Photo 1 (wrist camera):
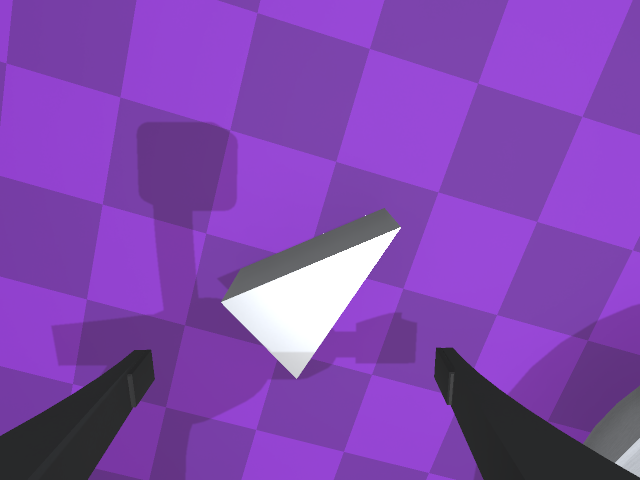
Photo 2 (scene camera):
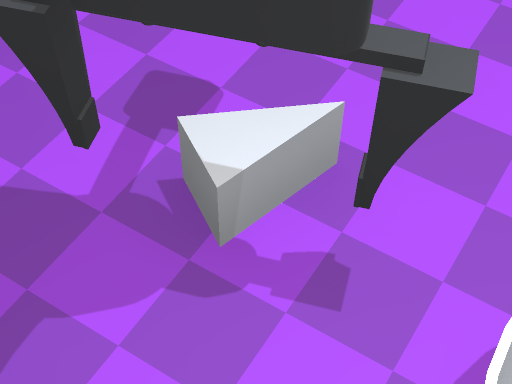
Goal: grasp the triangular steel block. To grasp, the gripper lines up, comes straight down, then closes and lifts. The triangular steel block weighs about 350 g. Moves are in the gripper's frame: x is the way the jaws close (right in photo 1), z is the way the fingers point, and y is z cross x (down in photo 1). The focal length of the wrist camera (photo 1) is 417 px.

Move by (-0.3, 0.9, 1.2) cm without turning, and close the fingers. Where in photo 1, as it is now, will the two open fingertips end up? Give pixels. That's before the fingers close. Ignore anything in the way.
(160, 367) and (416, 366)

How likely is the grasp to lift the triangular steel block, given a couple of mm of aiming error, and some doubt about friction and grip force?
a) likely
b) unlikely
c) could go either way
b

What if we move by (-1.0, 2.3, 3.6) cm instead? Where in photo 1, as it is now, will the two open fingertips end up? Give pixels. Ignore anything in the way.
(167, 368) and (386, 366)

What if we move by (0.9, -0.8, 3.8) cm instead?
(206, 299) and (433, 297)
